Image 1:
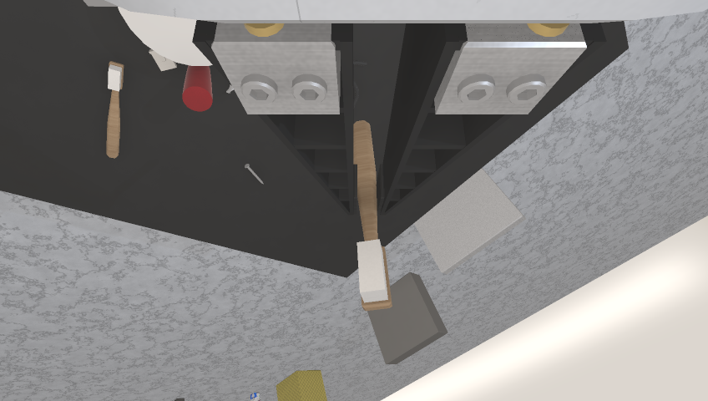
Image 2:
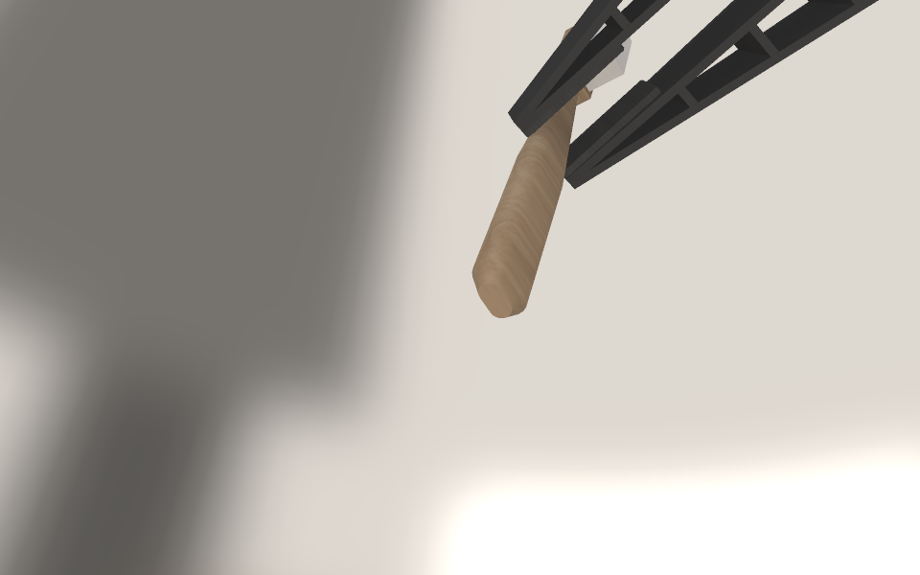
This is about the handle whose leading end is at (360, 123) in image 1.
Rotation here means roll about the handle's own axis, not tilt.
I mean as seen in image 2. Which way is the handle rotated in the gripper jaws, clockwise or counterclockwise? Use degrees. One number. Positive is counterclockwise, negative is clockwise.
-11
